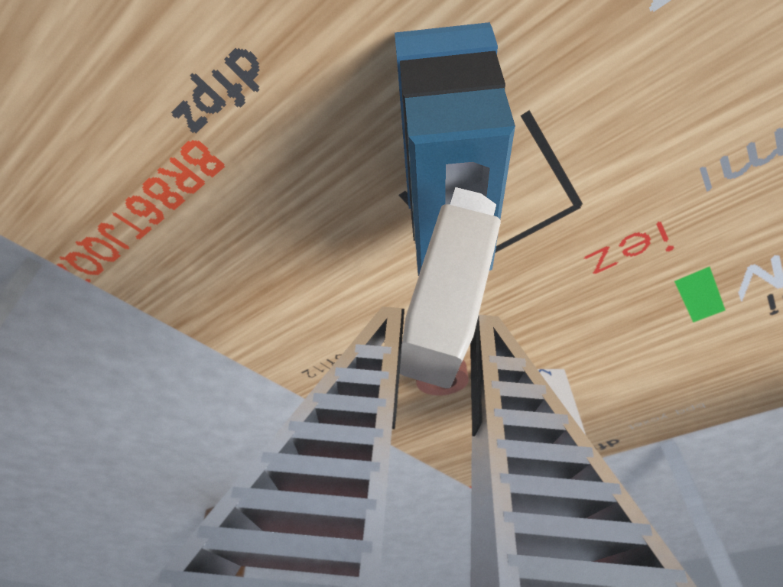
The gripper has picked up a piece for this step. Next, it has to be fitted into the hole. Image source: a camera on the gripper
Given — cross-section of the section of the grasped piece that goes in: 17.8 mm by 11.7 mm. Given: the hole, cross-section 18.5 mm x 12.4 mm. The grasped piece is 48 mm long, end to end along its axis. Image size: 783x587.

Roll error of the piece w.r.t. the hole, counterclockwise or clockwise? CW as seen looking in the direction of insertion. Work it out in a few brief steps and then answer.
Across its tip, its midline runs from (451, 208) to (491, 218)
Matched to the hole, that would run from (450, 209) to (492, 216)
So it's rolled about 7° clockwise
Answer: Clockwise

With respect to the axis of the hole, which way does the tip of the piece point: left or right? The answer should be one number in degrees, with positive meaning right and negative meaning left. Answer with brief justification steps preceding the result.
Tip at (471, 213)
30 mm back along its center line: (446, 302)
If it were straight, that would be at (487, 302)
The difference has a component of 41.1 px left
At about 4.04 px/mm, that's 41.1 / 4.04 = 10.2 mm
Its back end leans asin(10.2 / 30) = 20° that way, so its tip points right
Answer: 20
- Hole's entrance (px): (466, 186)
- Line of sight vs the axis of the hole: 45°
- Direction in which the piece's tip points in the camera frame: [0.29, -0.84, 0.47]
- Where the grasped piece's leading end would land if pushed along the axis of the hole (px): (466, 187)
